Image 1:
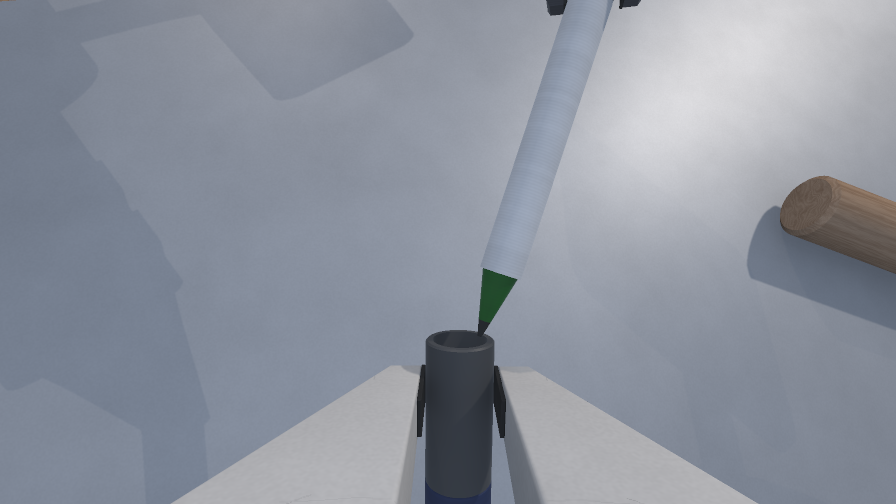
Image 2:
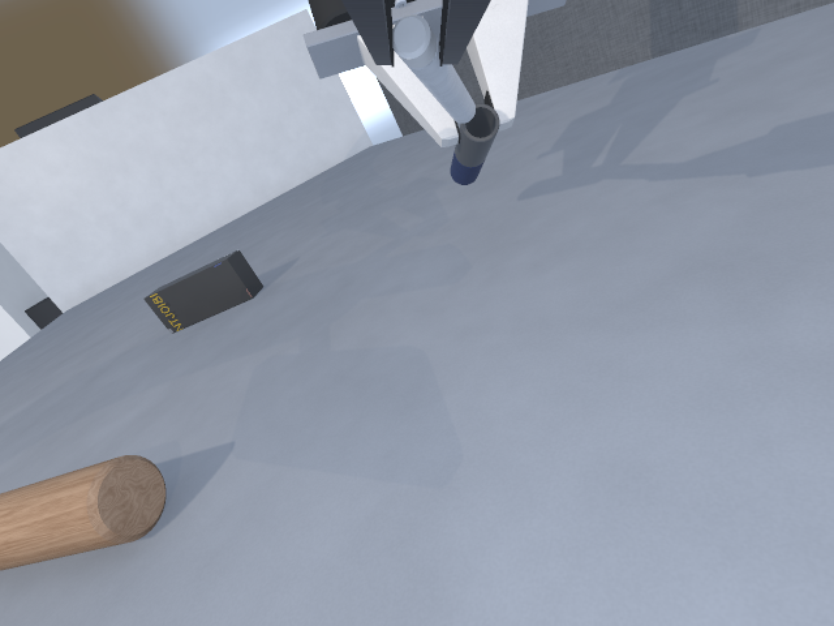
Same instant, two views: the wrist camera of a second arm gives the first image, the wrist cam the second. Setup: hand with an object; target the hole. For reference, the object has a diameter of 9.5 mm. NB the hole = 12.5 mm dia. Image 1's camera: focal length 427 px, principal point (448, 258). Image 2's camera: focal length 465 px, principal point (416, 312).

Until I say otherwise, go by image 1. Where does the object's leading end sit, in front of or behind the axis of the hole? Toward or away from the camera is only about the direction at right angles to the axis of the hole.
in front
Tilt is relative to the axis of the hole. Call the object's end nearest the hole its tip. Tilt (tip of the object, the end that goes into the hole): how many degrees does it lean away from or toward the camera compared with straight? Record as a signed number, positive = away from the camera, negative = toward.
-6.1°
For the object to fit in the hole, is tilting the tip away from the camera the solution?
Yes
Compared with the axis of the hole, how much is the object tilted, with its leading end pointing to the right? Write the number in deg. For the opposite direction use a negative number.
-17.2
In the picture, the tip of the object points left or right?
left
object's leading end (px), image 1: (479, 336)
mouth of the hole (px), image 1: (460, 339)
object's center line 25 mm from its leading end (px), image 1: (514, 229)
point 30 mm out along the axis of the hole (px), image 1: (461, 207)
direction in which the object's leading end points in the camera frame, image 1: [-0.31, 0.95, 0.03]
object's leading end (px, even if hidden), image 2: (469, 118)
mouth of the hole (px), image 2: (480, 122)
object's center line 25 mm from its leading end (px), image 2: (458, 103)
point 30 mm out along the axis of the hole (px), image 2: (492, 87)
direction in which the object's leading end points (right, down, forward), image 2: [0.27, -0.17, 0.95]
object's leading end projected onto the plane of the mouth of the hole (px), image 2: (469, 120)
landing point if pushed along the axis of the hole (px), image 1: (479, 342)
